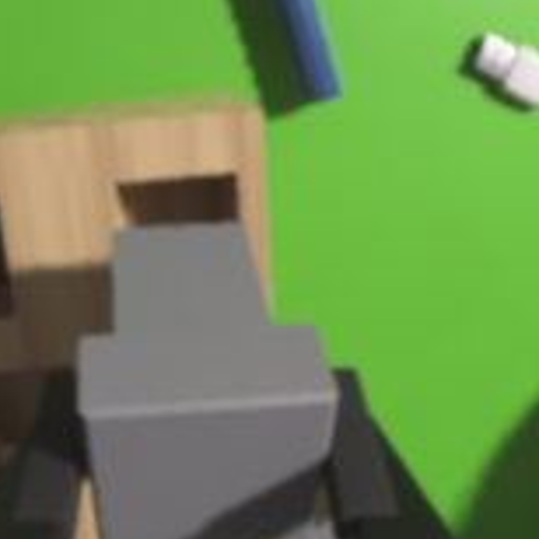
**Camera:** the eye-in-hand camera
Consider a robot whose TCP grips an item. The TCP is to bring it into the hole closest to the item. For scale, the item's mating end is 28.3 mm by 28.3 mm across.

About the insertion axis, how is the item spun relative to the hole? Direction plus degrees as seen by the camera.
CW 3.1°
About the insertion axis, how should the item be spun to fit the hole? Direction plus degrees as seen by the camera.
CCW 3.1°
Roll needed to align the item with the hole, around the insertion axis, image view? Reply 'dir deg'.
ccw 3.1
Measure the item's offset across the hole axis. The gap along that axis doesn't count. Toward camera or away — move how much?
2.9 mm toward the camera.
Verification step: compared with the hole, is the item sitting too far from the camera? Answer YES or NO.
YES
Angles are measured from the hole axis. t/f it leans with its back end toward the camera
false
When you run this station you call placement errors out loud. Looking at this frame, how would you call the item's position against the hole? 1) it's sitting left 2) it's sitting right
1
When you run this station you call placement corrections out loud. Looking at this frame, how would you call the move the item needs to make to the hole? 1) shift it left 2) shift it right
2
